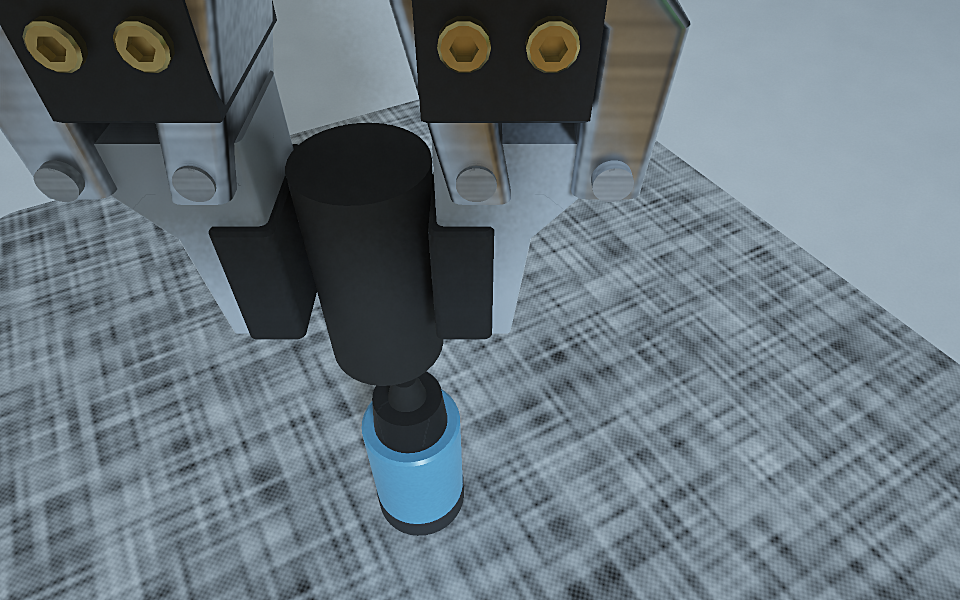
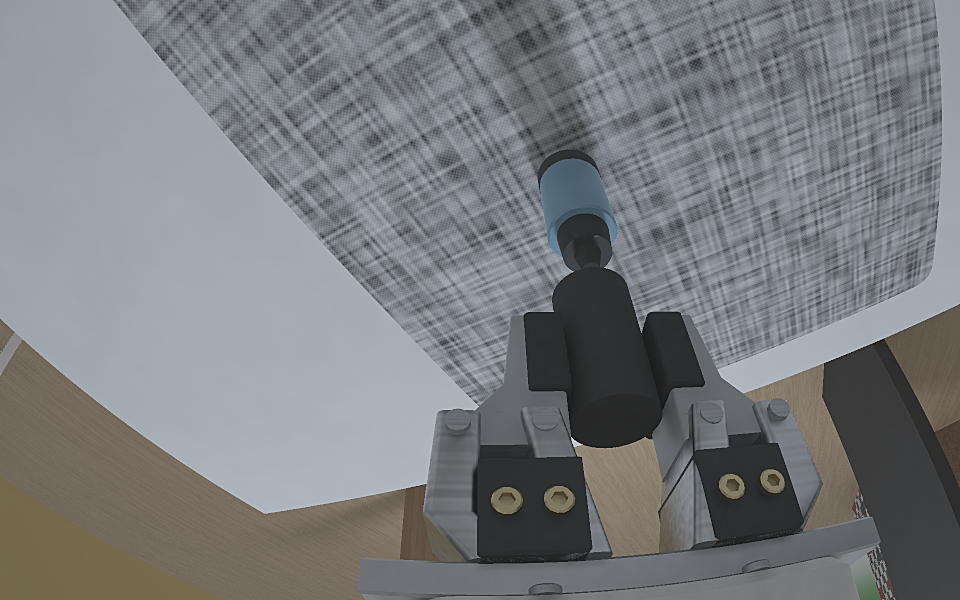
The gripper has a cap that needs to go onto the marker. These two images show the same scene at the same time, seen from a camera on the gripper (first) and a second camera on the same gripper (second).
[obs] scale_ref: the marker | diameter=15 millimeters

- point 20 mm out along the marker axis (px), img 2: (603, 323)
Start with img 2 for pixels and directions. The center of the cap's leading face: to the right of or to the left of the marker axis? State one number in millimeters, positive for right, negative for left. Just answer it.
-1.7
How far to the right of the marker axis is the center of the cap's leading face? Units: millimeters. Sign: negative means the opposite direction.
-1.7
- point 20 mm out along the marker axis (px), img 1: (393, 305)
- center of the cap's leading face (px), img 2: (590, 296)
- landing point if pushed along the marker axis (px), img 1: (395, 377)
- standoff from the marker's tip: 10.6 mm
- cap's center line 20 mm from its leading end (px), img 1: (375, 257)
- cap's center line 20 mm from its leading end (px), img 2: (603, 357)
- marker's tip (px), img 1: (404, 377)
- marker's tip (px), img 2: (591, 268)
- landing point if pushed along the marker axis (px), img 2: (584, 268)
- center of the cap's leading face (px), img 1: (389, 342)
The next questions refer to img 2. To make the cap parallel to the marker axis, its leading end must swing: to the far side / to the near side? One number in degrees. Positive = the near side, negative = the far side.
1
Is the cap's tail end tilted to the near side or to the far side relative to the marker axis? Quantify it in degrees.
1° to the near side
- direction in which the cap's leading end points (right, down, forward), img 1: [0.00, 0.69, 0.72]
